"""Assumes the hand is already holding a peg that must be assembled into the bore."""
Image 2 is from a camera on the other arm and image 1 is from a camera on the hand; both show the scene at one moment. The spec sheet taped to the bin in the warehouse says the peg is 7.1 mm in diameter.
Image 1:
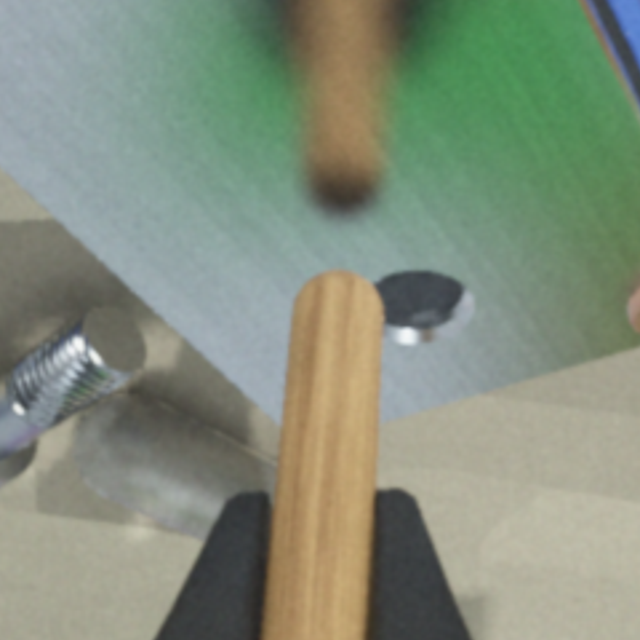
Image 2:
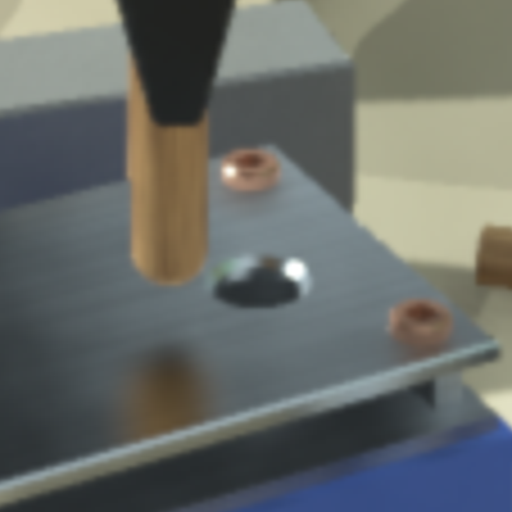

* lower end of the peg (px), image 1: (339, 280)
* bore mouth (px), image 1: (416, 308)
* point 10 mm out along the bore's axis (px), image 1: (417, 404)
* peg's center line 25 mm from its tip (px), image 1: (320, 569)
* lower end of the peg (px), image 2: (169, 280)
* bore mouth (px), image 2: (258, 281)
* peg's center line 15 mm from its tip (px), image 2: (168, 140)
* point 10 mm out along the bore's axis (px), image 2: (258, 190)
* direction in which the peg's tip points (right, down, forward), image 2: [-0.05, 0.87, 0.49]
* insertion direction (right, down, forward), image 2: [-0.04, 0.88, 0.47]
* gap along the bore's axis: 4 mm
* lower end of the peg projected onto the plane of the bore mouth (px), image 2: (170, 315)
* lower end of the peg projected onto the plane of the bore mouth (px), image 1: (341, 244)

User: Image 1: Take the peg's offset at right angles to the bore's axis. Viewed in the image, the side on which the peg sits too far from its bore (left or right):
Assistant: Left

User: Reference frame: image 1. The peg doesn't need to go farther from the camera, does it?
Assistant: Yes, it does.

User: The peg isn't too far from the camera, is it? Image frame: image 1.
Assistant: No, it isn't.

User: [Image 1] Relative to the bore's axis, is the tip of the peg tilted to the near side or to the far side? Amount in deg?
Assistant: 0°
